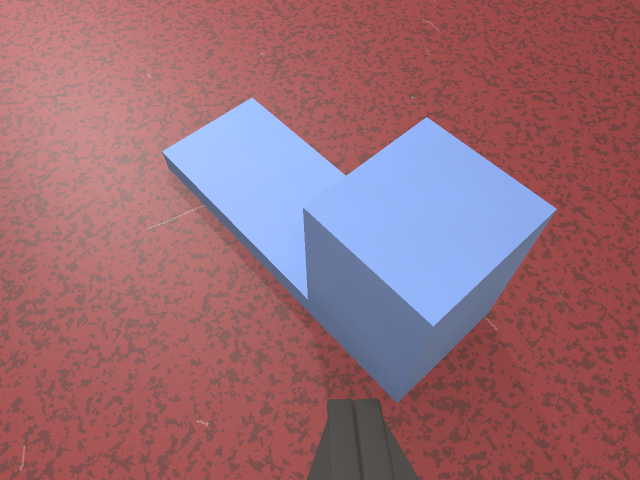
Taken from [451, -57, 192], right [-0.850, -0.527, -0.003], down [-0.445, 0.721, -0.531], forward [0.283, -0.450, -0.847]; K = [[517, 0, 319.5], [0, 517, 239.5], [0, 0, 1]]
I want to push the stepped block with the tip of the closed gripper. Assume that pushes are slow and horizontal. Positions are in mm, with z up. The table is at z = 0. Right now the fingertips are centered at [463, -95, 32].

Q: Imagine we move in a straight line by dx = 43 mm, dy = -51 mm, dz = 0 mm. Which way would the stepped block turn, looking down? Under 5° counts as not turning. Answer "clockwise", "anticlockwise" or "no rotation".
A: clockwise

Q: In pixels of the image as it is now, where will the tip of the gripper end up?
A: [321, 227]

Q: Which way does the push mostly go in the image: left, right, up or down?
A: up

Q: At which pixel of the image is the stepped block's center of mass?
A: [370, 246]

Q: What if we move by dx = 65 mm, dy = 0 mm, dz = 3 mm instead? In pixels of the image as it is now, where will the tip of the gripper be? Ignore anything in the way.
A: [183, 302]

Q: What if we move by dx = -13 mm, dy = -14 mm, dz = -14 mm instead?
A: [406, 406]
